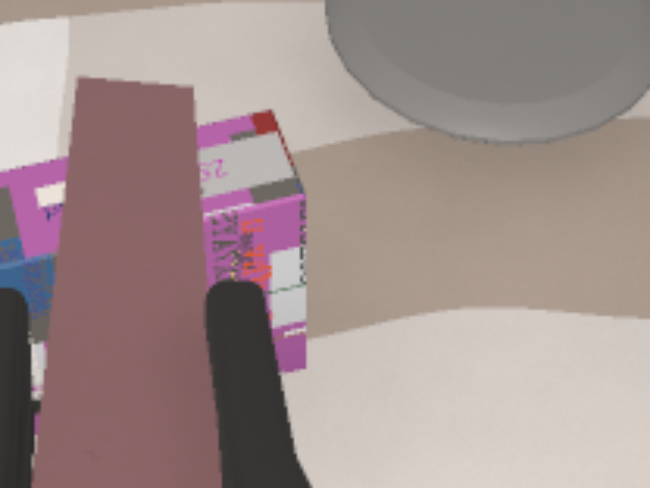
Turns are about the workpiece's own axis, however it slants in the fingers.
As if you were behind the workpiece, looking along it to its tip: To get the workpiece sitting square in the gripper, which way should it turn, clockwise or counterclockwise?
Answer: Counterclockwise
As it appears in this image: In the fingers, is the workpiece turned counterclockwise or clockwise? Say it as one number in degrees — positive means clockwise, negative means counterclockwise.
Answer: 6.5
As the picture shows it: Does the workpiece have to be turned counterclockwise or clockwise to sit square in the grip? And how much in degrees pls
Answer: Counterclockwise, 6.5 degrees
